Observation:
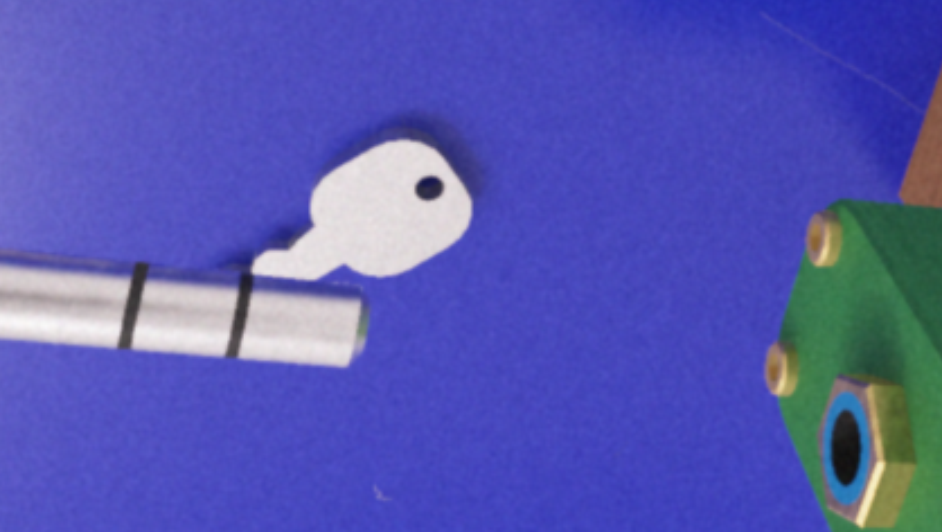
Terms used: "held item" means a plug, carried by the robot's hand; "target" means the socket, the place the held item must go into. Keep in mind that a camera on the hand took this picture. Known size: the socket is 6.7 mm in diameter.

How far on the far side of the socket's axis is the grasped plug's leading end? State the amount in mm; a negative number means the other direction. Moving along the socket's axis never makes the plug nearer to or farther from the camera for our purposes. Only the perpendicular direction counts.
-5
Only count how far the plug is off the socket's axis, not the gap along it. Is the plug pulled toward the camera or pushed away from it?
pulled
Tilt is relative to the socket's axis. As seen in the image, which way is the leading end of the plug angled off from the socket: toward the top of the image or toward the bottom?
bottom
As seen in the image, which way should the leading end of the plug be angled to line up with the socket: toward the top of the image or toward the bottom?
top
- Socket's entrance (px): [845, 447]
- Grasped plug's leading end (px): [364, 326]
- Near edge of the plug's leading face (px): [368, 326]
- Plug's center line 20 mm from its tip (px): [90, 301]
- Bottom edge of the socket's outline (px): [845, 486]
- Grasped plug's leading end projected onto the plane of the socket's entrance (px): [870, 352]
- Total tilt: 2°
